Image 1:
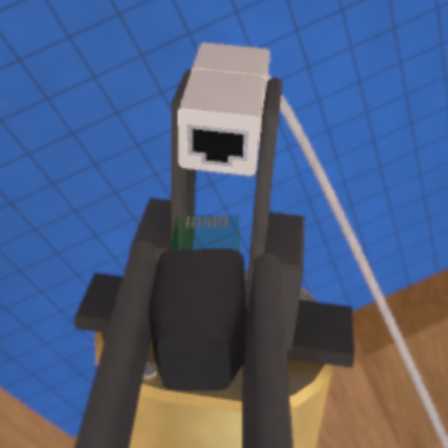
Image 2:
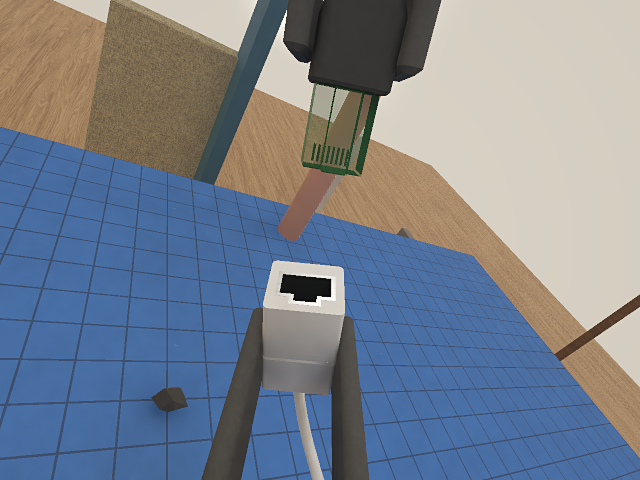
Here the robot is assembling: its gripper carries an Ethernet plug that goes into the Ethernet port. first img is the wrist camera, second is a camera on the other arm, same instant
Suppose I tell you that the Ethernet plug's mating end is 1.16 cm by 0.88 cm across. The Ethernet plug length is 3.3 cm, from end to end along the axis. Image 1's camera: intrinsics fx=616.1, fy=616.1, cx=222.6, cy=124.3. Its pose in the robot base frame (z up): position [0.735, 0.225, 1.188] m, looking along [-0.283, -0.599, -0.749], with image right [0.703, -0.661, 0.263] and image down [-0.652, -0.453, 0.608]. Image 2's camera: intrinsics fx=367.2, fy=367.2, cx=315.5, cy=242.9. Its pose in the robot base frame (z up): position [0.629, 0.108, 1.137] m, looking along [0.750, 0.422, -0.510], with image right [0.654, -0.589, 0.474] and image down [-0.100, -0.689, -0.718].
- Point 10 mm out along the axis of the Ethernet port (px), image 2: (309, 251)
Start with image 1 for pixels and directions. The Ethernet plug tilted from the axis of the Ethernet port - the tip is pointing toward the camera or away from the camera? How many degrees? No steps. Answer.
Away, 13°
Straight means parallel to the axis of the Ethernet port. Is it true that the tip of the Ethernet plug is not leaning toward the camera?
Yes
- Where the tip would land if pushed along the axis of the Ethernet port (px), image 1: (228, 135)
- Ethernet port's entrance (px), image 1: (217, 143)
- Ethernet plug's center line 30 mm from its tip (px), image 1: (196, 350)
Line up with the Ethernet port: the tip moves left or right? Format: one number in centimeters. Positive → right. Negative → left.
-0.20
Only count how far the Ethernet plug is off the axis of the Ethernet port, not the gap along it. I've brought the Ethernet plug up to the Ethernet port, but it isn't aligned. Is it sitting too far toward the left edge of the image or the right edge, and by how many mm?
The right edge, 2.0 mm
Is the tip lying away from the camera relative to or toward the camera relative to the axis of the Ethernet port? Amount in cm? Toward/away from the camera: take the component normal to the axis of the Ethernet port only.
Toward, 0.28 cm
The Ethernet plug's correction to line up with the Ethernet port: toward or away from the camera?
Away
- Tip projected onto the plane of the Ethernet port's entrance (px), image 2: (316, 280)
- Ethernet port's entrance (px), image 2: (306, 285)
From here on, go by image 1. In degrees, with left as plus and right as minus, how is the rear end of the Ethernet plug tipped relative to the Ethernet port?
-3°
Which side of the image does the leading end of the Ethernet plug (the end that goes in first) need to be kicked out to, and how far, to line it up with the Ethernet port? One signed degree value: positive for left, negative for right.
-3°
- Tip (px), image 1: (208, 229)
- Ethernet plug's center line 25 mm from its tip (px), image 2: (358, 28)
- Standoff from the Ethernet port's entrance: 2.86 cm
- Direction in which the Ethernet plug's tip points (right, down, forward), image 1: [0.04, -0.43, 0.90]
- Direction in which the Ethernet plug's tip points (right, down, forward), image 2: [-0.19, 0.92, 0.35]
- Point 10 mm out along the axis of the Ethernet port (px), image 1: (210, 172)
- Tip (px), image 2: (329, 168)
